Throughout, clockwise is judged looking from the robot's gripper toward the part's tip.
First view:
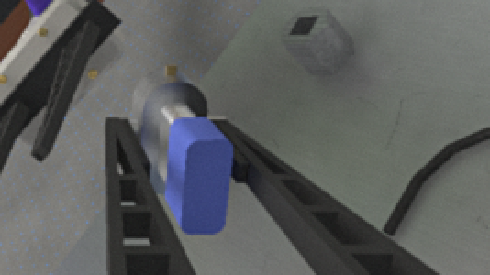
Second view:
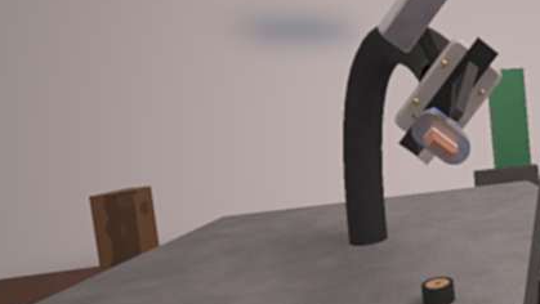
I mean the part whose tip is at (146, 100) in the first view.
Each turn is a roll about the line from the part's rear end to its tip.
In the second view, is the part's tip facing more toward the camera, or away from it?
toward
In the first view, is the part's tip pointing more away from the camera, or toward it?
away
